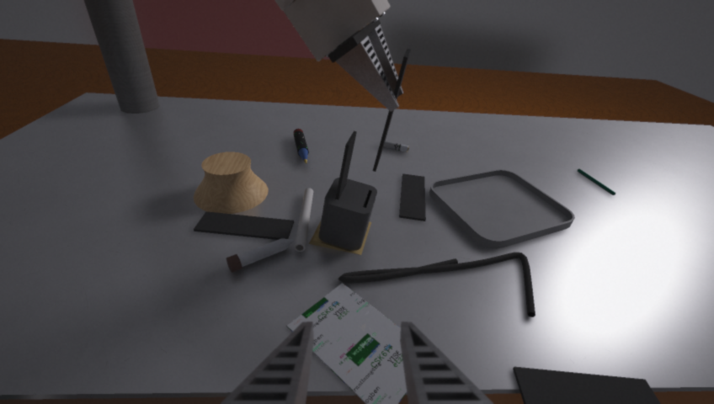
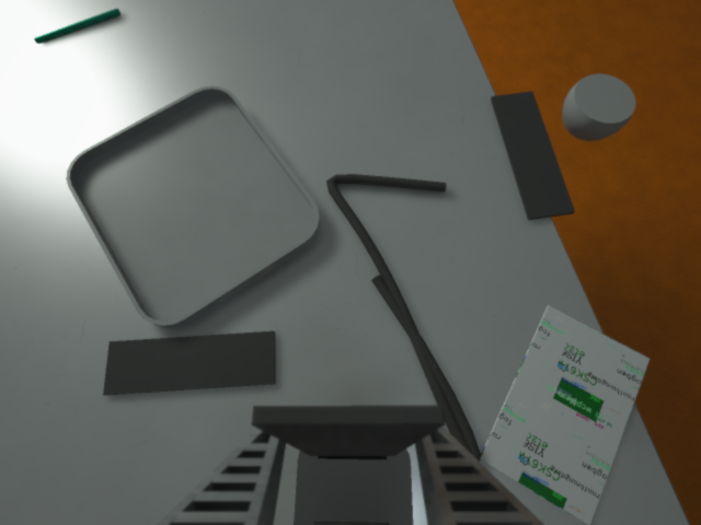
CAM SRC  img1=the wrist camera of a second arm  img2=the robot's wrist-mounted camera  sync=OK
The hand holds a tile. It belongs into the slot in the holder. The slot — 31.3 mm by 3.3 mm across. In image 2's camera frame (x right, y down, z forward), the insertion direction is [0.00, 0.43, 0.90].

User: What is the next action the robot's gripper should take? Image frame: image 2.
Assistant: It's lined up and straight, so push it straight in.
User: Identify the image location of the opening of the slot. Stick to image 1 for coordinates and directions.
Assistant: [367, 198]
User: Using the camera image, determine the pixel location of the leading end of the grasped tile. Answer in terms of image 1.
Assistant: [376, 163]
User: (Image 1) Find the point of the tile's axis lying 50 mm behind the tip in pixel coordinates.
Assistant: [390, 113]
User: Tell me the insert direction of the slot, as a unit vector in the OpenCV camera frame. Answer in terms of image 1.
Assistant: [-0.19, 0.79, 0.59]
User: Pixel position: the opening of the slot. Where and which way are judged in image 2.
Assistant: [352, 455]
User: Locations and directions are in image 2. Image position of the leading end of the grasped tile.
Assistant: [352, 451]
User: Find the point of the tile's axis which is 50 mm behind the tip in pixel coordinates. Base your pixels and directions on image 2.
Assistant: [351, 440]
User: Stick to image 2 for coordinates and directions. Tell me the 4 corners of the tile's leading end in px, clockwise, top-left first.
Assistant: [310, 446], [394, 446], [395, 455], [310, 455]
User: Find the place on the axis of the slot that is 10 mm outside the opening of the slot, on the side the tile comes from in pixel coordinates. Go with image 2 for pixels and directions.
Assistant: [352, 454]
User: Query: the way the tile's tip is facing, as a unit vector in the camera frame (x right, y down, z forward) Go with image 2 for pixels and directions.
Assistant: [0.01, 0.45, 0.89]
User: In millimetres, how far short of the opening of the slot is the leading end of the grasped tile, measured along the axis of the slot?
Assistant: 41.1 mm
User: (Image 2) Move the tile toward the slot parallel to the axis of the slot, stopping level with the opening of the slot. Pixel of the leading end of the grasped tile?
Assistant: [352, 455]
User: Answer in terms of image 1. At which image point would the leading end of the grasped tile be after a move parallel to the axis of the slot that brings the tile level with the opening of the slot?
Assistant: [367, 198]
